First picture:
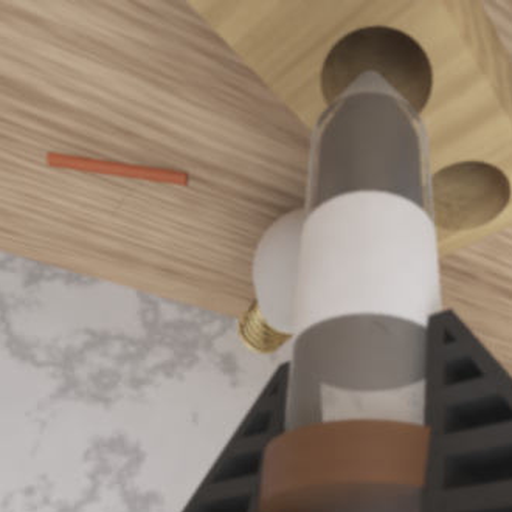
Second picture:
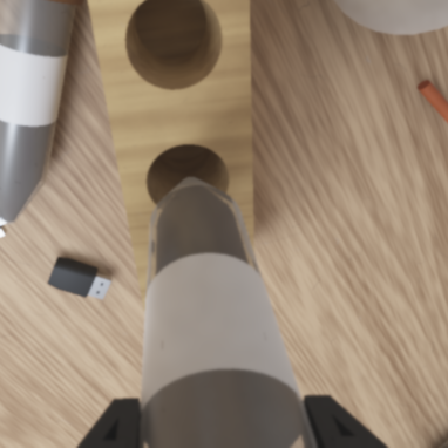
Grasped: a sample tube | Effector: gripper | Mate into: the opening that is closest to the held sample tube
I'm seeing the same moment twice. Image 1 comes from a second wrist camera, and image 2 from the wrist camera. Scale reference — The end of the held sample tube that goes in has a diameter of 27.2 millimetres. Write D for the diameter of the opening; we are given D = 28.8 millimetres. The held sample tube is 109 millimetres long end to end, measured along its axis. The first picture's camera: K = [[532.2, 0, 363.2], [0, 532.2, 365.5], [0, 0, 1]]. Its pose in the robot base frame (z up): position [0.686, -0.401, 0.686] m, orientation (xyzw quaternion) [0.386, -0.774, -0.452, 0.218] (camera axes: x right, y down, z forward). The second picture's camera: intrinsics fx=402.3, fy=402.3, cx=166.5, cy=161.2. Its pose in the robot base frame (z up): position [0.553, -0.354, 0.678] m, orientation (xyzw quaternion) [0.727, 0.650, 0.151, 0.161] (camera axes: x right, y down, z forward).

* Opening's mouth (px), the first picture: (376, 84)
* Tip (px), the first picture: (370, 83)
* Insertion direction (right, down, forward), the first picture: [0.01, -0.87, 0.50]
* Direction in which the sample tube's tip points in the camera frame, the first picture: [0.01, -0.87, 0.50]
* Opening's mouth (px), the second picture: (187, 182)
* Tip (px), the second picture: (190, 185)
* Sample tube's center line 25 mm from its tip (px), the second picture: (196, 227)
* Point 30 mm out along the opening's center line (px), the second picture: (193, 233)
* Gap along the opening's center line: 0.1 mm
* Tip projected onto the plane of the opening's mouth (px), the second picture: (190, 185)
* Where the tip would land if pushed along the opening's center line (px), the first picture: (370, 83)

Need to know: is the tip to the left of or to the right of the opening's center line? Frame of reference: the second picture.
Right

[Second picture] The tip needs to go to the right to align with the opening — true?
No

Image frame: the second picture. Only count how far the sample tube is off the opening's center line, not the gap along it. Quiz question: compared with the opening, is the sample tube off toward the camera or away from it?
Away from it

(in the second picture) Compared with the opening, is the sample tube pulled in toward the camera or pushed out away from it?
Pushed out
